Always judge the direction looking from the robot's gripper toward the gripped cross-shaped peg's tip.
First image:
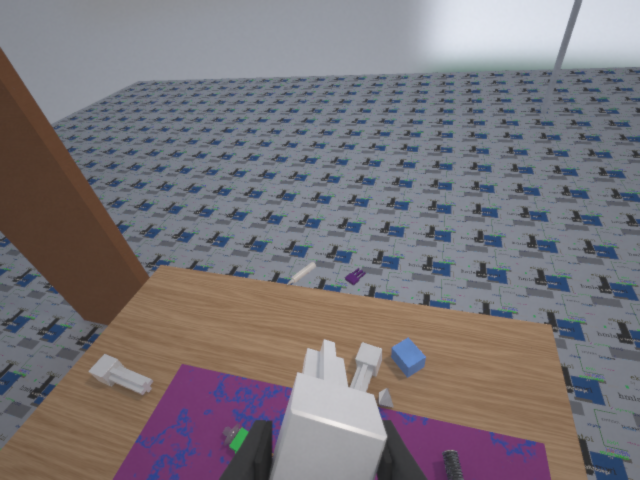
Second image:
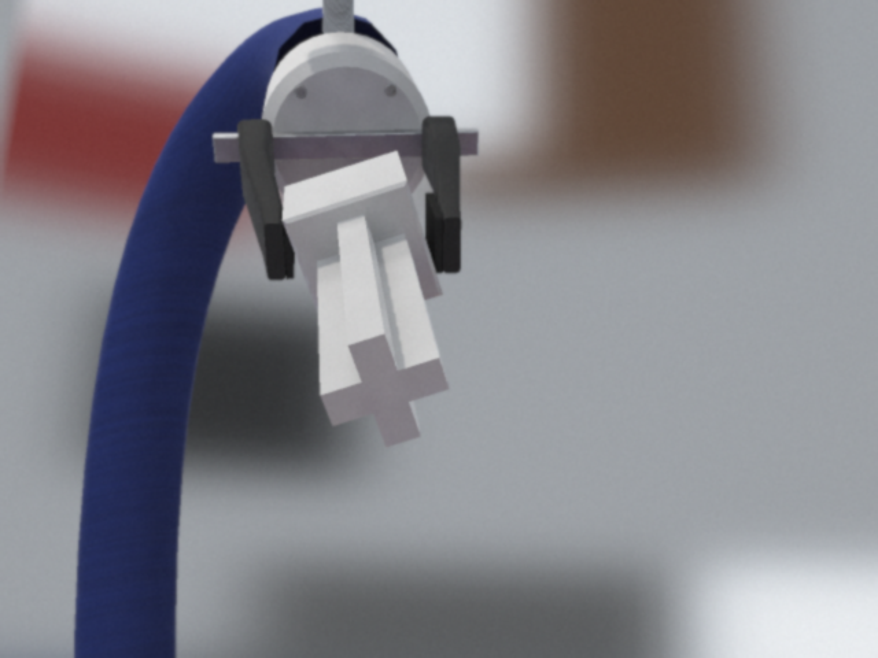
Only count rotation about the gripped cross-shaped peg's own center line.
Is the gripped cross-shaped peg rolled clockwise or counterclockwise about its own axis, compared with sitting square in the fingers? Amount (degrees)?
17° clockwise

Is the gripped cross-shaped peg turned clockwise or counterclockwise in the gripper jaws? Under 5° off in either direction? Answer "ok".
Clockwise
